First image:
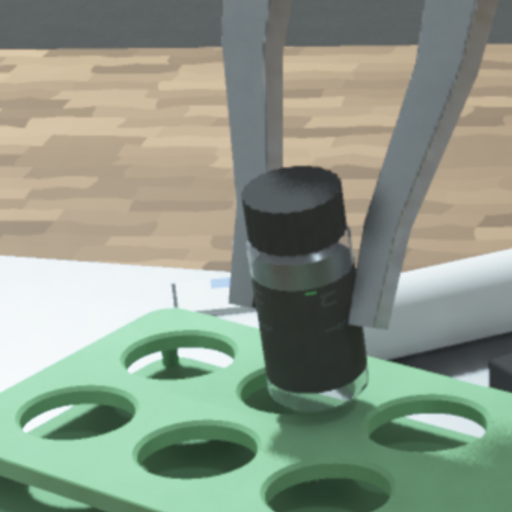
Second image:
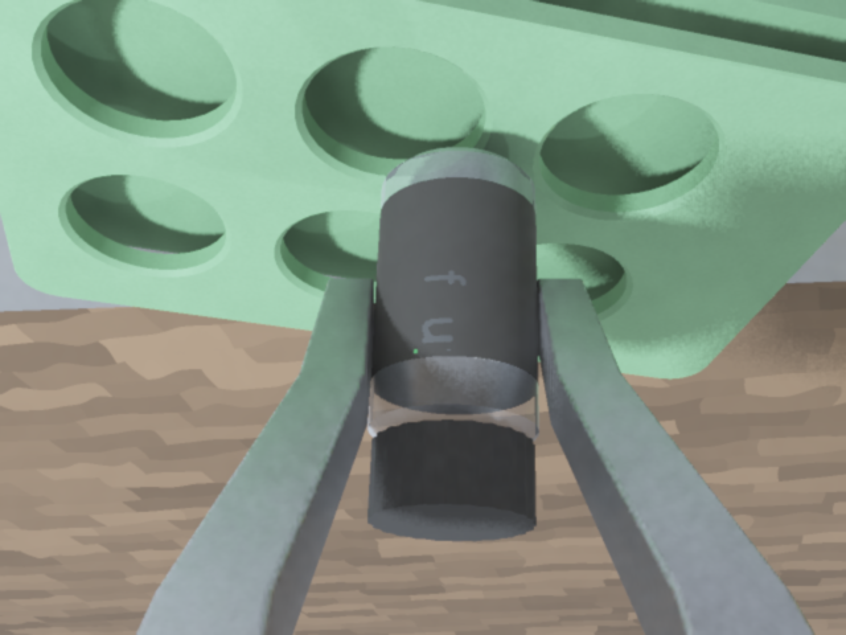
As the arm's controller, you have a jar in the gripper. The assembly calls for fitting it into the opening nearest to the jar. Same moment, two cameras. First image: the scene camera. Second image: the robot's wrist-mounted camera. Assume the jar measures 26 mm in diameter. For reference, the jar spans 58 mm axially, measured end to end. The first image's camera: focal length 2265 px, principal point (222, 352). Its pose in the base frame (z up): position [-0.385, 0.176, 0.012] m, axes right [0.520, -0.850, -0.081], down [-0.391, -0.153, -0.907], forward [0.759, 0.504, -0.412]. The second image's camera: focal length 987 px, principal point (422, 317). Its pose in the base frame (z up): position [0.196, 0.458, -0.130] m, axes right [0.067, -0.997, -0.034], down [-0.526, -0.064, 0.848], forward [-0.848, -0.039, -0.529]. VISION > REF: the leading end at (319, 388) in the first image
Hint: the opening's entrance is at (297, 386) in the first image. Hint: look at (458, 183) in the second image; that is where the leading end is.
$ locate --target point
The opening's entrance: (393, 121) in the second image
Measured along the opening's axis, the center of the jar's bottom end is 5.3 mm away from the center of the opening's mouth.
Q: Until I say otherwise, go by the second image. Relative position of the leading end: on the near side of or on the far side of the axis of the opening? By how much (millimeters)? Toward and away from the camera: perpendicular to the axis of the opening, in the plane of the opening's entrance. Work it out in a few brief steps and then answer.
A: The second image: leading end at (458, 183), opening at (393, 121)
The first image: leading end at (319, 388), opening at (297, 386)
Let g be the gap along the axis, d the offset away from the second image's camera, and s the offset to the right in the second image
s ≈ 11.3 mm
In the second image it looks 9.5 mm out along the axis: 0.73 g + 0.68 d - 0.03 s = 9.5
In the first image it looks -0.9 mm out along the axis: 0.9 g - 0.37 d - 0.21 s = -0.9
Solving: g = 5.3 mm, d = 8.8 mm
Final answer: 8.8 mm to the far side
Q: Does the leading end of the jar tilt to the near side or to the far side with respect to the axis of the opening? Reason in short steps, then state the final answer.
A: If it were straight, the jar would be seen about 50° from end-on
It's seen about 58° from end-on
Its tail end leans 58 - 50 = 8° to the far side, so its leading end points to the near side
Final answer: near side
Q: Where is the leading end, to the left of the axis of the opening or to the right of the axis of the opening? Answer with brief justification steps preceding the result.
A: Leading end at (458, 183), opening at (393, 121)
Gap along the axis ≈ 5.3 mm
Pushed straight in, it lands at (458, 160)
Its miss has a component of 66.9 px right
Scale that way ≈ 5.9 px/mm
Offset = 66.9 / 5.9 = 11.3 mm
Final answer: right
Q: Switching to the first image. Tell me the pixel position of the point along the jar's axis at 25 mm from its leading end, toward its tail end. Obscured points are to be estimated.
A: (307, 305)
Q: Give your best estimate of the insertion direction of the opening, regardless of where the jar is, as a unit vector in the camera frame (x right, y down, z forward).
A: [0.08, 0.91, 0.41]
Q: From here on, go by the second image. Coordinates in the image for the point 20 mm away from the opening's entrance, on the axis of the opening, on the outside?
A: (387, 217)
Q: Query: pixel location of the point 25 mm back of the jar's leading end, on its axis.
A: (455, 317)
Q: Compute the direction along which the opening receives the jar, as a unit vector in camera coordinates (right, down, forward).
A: [0.03, -0.85, 0.53]
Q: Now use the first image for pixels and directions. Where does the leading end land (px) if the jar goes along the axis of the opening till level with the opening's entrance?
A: (321, 407)
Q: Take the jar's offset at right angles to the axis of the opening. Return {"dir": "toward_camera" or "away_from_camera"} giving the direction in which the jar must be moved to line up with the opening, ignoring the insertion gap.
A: {"dir": "away_from_camera"}
